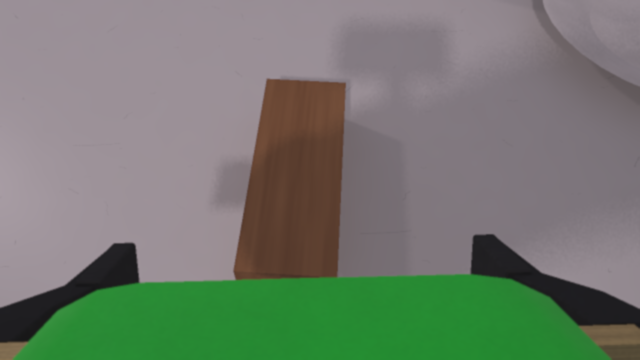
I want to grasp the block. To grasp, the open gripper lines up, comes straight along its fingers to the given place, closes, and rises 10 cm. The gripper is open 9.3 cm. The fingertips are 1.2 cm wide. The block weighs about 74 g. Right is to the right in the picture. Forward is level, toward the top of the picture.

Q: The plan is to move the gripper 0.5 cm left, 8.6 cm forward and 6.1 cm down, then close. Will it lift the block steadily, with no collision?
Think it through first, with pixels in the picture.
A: Open fingertips: [201, 158] and [398, 154]
Their height above the table: 2.3 cm
Way in: clear.
The fingers overlap it by 1.3 cm from their tips.
Width at the pads: 4.2 cm
Once gripped, the pads press on it about 5° from head-on.
Weight: about 74 g
Center of mass: [297, 181]
The pads can hold that.
Answer: Yes
